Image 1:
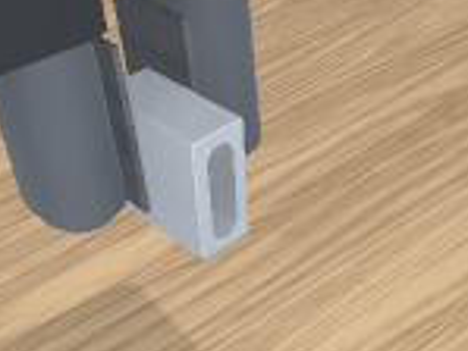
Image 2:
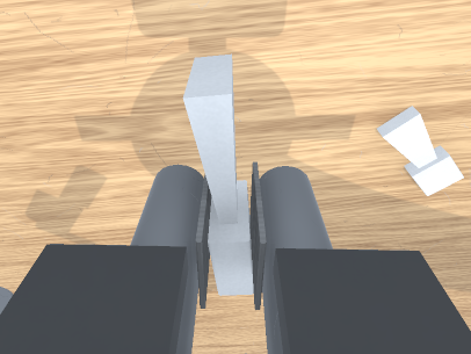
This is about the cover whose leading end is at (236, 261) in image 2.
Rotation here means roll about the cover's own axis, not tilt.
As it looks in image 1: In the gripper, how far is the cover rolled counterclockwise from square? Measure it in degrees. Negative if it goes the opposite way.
0
